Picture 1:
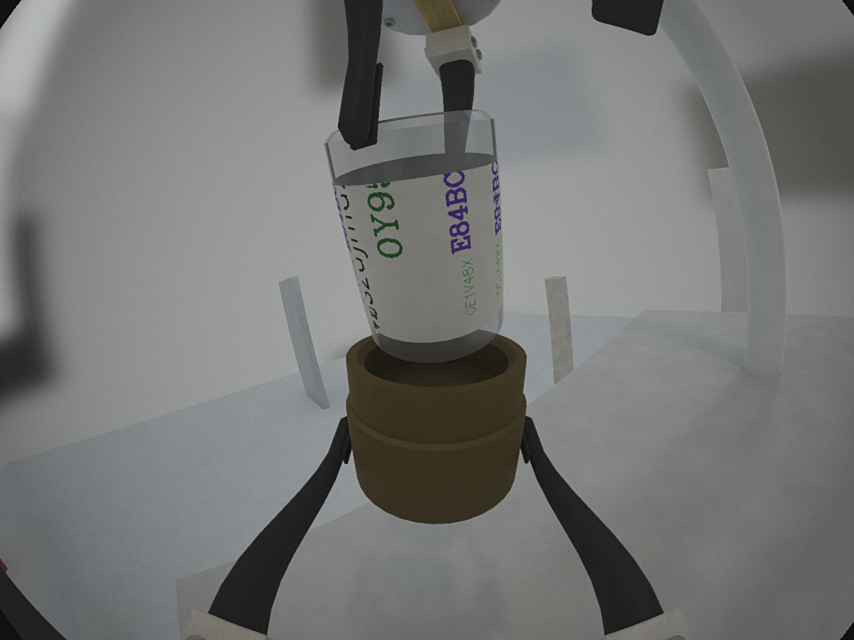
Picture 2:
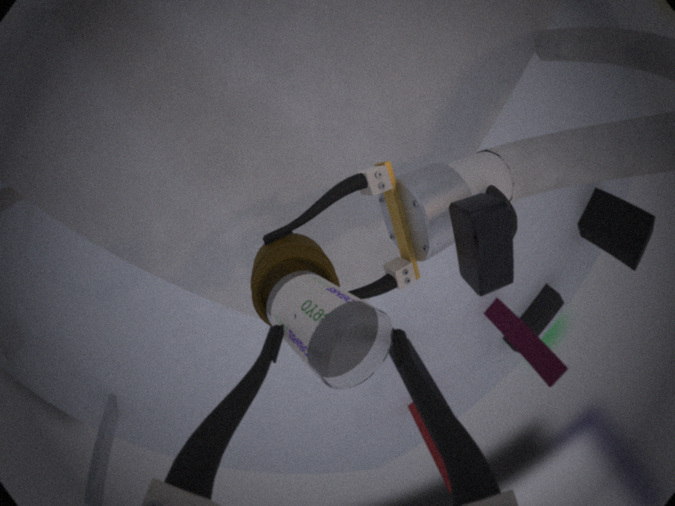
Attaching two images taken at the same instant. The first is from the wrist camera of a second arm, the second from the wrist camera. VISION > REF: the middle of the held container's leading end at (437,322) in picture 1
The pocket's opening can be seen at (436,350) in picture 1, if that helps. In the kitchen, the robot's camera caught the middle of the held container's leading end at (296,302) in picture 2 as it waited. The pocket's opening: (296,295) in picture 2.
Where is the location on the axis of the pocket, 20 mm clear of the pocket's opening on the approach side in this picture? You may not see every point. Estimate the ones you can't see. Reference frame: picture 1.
(436,280)
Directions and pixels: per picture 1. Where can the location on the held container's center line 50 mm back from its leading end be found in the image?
(409,134)
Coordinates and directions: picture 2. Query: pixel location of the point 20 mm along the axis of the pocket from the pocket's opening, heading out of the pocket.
(301,312)
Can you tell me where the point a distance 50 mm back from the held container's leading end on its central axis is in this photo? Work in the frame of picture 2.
(356,349)
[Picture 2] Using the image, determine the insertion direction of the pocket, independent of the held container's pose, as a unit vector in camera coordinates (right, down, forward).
[-0.26, -0.28, 0.92]
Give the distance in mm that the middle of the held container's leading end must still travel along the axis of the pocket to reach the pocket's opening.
8.0 mm
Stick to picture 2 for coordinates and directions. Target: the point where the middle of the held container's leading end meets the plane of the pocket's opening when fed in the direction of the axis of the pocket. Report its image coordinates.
(295,295)
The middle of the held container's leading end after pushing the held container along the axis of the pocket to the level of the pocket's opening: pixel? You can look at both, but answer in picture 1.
(437,349)
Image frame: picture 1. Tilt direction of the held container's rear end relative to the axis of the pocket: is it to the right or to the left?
Left
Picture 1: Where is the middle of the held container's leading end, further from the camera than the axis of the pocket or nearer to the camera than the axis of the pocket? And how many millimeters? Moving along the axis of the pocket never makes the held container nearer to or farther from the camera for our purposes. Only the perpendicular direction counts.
Further, 0.7 mm
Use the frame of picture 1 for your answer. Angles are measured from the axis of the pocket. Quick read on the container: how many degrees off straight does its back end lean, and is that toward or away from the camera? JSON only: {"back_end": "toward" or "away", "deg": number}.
{"back_end": "toward", "deg": 20}
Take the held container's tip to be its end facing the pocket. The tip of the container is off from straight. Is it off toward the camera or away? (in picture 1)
away
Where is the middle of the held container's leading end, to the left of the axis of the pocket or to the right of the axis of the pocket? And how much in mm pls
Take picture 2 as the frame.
Left, 0.8 mm
